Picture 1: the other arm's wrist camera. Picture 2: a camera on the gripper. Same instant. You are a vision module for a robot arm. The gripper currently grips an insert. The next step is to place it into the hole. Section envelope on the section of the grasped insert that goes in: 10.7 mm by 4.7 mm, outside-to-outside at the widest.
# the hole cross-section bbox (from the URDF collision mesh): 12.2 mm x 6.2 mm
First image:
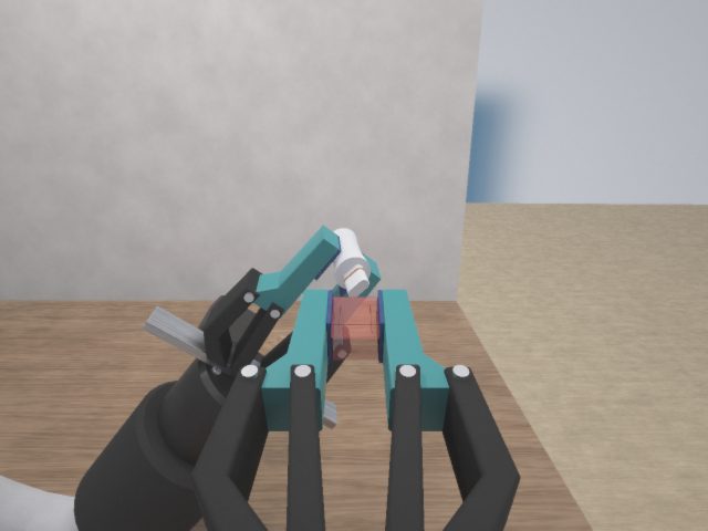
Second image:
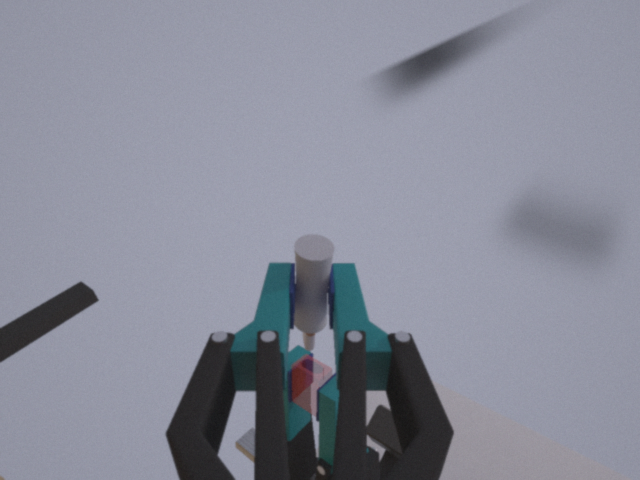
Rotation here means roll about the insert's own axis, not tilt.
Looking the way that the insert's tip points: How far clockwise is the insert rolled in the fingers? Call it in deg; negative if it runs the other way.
-10
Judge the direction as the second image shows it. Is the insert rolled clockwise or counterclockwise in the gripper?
Counterclockwise
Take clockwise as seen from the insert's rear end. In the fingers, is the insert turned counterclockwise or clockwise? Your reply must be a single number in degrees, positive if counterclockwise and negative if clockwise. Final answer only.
10
